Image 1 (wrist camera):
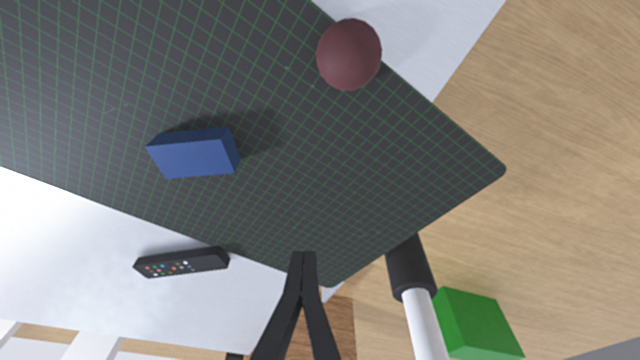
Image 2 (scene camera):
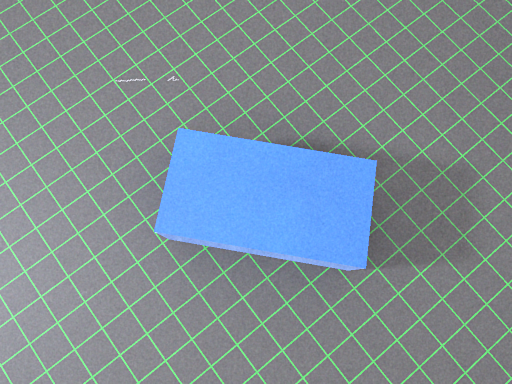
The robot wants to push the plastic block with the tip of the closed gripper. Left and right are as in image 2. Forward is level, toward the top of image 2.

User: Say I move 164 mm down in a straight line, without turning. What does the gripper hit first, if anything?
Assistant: Nothing
